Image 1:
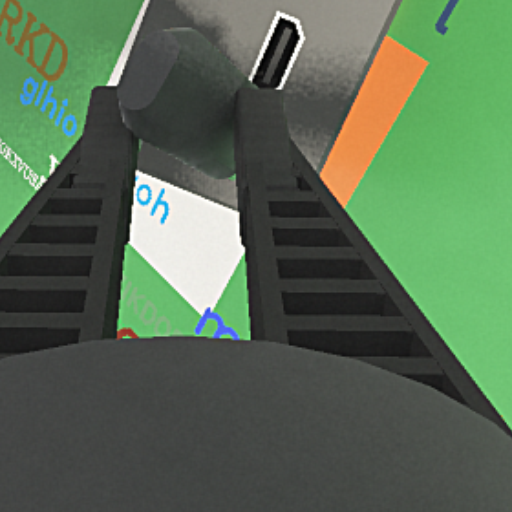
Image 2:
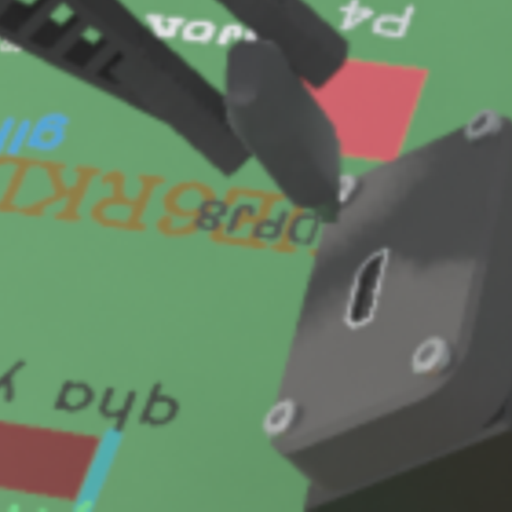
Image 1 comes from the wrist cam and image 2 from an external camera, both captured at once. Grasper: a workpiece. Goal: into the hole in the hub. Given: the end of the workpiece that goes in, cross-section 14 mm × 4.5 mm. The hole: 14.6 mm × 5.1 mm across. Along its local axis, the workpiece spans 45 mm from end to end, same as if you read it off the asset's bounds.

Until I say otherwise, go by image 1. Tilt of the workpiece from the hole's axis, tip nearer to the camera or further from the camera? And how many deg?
Further, 29°
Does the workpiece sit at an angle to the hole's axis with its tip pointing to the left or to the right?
Right
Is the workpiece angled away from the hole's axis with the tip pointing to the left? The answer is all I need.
No
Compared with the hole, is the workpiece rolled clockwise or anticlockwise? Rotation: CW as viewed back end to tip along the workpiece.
Clockwise
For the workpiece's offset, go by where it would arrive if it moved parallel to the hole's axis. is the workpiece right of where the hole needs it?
no
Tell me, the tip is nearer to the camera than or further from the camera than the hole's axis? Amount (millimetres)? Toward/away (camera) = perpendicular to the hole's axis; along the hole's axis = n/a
Further, 13.4 mm
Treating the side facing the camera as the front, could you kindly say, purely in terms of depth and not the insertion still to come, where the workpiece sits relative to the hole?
Behind it
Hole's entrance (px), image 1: (276, 57)
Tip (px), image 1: (250, 145)
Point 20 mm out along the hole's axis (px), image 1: (273, 85)
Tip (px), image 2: (328, 184)
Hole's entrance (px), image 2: (366, 289)
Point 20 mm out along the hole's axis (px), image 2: (287, 214)
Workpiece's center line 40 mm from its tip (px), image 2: (253, 85)
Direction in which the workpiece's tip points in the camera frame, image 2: [0.29, 0.53, 0.79]
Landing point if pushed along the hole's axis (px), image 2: (376, 231)
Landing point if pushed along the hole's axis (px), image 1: (254, 123)
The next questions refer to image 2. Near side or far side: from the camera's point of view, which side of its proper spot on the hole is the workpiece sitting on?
Far side
